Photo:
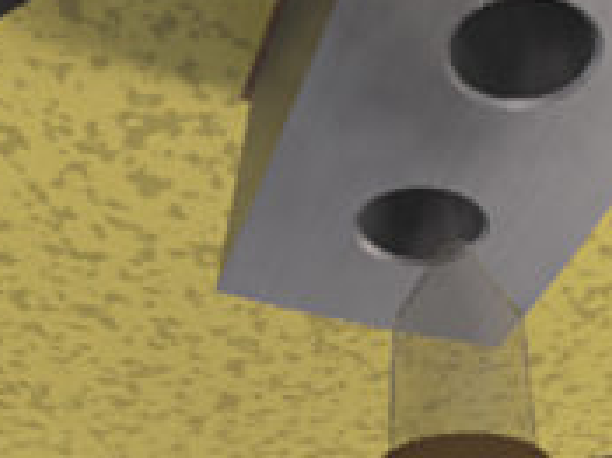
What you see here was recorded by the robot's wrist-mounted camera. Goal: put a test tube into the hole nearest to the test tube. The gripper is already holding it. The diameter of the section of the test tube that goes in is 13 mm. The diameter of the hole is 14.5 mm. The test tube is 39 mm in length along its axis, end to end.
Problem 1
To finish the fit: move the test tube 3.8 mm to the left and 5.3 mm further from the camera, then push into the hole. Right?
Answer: Not yet. Tilt the test tube's back end 8° further from the camera, pivoting on its leading end. Then make that move, and push it straight in.
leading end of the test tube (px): [455, 250]
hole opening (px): [420, 228]
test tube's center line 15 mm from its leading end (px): [459, 354]
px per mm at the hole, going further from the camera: 5.0
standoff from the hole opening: 7.2 mm
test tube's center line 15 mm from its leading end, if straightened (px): [459, 366]
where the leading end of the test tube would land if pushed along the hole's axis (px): [454, 200]
